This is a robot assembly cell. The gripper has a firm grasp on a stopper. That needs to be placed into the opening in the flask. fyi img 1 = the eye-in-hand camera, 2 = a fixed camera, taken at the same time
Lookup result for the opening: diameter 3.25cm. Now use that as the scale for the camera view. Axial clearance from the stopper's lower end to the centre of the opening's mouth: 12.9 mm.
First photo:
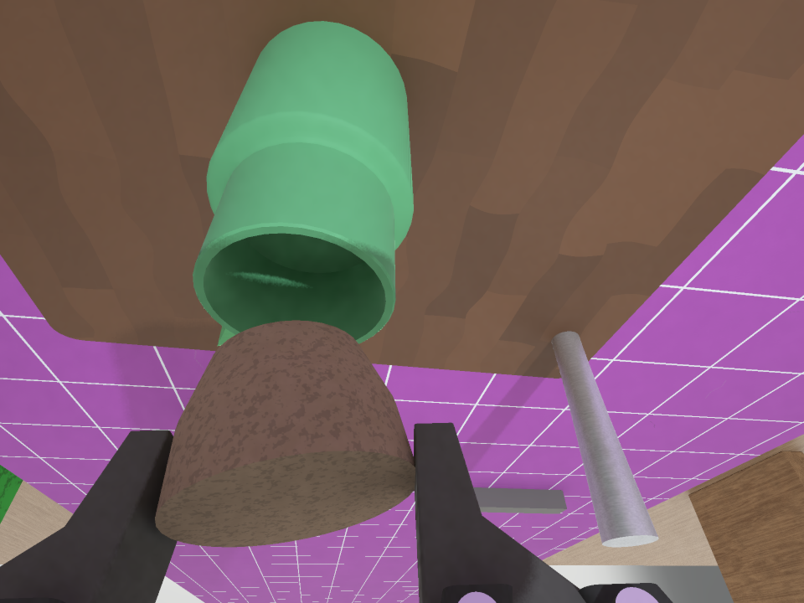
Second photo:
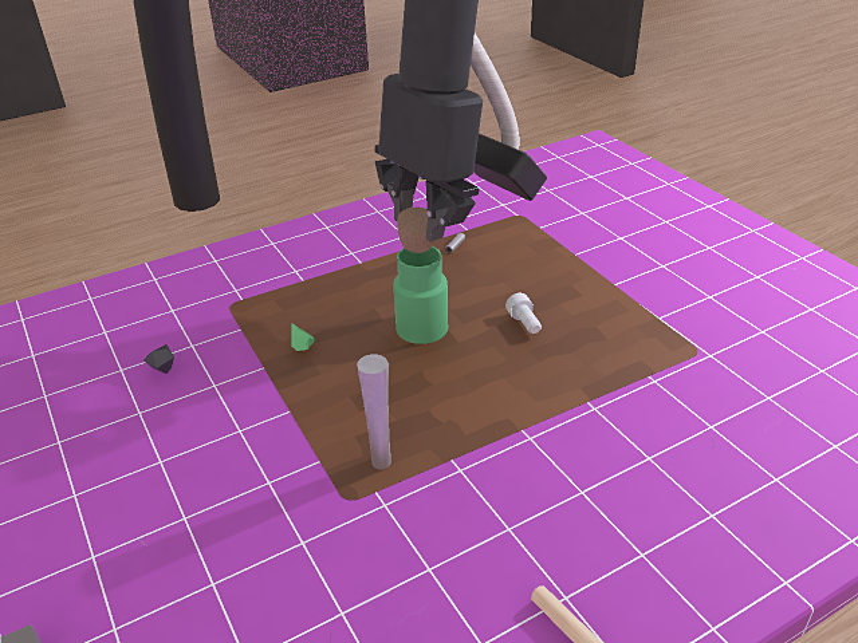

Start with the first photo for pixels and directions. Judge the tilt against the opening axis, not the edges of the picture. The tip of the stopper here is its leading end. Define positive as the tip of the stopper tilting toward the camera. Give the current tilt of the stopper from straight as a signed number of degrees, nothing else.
-3

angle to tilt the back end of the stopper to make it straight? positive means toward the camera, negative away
-3°

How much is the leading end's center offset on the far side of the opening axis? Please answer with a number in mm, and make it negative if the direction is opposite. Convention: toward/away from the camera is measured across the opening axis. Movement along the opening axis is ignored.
1.9

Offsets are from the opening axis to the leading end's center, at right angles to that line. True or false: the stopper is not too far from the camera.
False

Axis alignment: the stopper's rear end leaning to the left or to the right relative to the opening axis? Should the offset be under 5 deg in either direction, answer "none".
Right

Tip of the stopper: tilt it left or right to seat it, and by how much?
Right by 10°

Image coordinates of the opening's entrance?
(297,300)

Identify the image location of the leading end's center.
(289,367)

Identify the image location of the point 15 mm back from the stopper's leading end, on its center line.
(294,453)

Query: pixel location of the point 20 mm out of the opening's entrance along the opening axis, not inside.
(280,399)

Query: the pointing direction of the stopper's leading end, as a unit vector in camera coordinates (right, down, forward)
[-0.21, -0.74, 0.64]

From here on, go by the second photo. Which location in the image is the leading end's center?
(416,242)

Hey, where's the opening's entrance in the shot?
(419,255)

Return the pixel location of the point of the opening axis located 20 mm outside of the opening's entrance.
(418,234)

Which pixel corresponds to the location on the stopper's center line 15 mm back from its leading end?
(418,228)

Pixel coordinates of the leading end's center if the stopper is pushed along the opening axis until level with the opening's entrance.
(417,256)

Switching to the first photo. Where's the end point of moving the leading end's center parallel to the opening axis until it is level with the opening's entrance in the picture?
(299,307)

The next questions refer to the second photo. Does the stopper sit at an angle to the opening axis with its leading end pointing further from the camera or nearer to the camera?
Further

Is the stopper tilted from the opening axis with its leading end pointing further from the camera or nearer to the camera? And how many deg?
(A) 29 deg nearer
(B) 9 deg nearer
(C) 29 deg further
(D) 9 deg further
D

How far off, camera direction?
1.3 mm too close to the camera.

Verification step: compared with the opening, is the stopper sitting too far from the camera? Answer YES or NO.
NO
